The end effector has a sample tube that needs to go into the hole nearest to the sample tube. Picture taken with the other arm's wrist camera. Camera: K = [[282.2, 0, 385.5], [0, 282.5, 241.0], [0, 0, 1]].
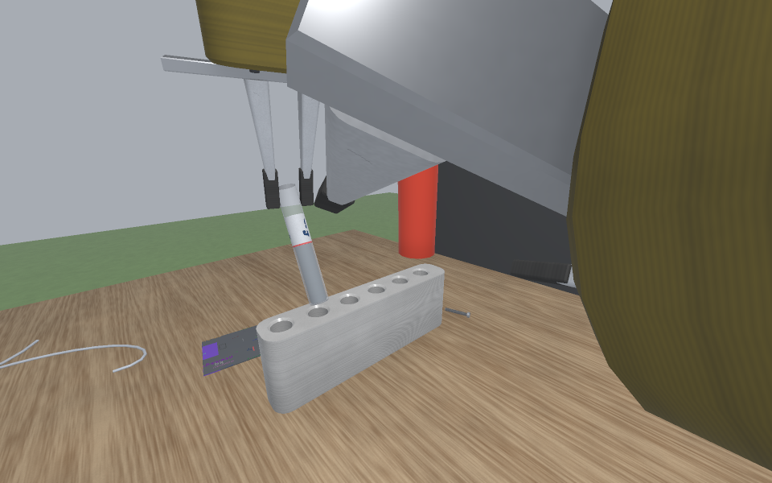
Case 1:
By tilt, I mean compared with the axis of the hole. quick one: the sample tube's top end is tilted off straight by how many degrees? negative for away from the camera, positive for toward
-18°

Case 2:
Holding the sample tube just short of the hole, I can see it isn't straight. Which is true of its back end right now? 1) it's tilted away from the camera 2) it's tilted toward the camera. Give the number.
1

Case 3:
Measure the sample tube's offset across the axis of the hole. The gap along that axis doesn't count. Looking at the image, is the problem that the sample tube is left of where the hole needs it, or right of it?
It's right of it.

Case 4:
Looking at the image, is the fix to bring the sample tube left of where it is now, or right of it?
The fix is to bring it left.

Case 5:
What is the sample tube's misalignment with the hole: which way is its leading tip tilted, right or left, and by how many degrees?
Right, 11 degrees

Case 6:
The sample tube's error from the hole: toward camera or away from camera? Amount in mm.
Toward camera, 4.0 mm.
